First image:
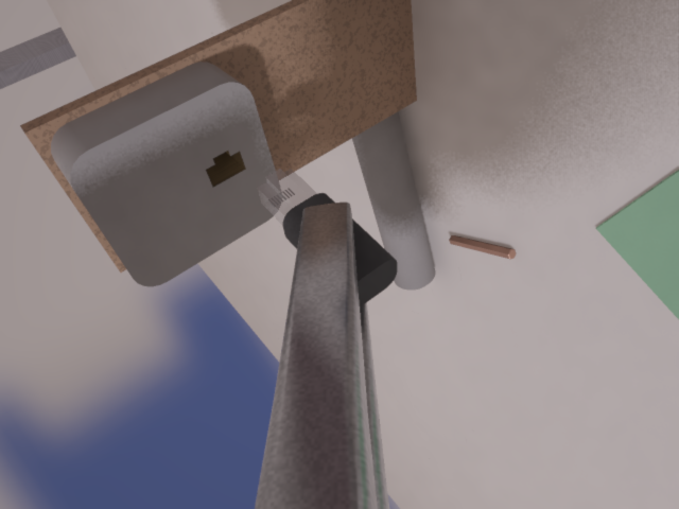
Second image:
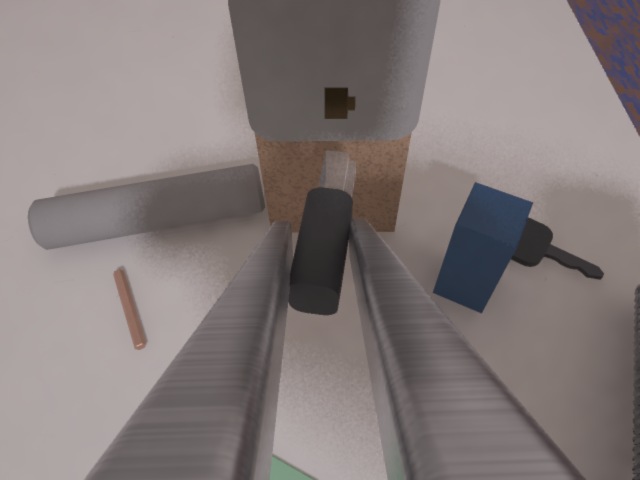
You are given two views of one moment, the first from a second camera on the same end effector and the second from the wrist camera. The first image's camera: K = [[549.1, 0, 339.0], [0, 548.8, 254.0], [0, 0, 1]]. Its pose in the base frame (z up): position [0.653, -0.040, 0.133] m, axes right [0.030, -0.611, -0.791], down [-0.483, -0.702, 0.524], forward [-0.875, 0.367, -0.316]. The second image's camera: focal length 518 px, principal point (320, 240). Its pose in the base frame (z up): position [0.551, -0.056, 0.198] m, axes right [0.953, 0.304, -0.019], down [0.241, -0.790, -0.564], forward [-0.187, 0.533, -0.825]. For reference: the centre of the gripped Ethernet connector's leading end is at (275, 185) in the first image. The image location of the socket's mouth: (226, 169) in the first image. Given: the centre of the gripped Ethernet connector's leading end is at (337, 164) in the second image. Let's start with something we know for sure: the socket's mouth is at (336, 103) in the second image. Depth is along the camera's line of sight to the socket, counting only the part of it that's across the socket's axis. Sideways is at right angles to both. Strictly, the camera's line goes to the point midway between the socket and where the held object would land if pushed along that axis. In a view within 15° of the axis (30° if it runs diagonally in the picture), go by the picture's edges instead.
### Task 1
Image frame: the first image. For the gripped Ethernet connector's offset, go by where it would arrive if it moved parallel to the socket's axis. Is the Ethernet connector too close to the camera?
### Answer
No.
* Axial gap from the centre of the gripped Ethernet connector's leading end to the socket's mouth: 18.5 mm

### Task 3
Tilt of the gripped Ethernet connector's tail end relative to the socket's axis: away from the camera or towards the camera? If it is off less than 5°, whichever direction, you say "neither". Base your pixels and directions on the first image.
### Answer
Away

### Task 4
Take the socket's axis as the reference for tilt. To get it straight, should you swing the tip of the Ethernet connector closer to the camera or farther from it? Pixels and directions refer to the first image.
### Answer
farther
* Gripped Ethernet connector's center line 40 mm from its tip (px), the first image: (362, 272)

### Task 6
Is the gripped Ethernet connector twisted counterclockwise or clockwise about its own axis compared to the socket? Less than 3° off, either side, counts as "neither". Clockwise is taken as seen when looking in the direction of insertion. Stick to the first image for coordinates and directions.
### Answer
neither

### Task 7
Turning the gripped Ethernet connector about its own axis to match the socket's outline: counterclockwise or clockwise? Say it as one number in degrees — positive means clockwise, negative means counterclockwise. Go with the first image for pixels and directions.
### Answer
0
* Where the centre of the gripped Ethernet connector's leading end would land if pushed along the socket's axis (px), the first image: (244, 158)
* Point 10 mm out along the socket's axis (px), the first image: (242, 183)

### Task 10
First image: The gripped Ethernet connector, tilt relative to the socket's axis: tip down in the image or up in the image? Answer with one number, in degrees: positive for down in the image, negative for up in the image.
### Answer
-3

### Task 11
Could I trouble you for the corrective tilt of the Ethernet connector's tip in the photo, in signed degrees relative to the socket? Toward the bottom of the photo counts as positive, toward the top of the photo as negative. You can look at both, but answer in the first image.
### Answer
+3°
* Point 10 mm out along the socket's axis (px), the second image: (336, 127)
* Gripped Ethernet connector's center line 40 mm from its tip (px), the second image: (315, 284)
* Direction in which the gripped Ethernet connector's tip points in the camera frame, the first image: [-0.61, -0.62, 0.50]
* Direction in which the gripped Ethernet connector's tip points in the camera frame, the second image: [0.15, -0.82, 0.55]
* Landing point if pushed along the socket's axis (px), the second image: (336, 120)

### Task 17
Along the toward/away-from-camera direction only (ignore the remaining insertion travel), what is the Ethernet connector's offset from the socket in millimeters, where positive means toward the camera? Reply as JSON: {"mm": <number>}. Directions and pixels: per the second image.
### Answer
{"mm": -6.7}

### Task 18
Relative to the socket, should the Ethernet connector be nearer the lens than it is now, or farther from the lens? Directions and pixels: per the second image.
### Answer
Nearer

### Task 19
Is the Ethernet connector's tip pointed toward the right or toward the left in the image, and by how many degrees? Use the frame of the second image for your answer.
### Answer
Toward the right, 8°

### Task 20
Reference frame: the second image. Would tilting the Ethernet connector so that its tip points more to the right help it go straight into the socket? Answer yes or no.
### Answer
no
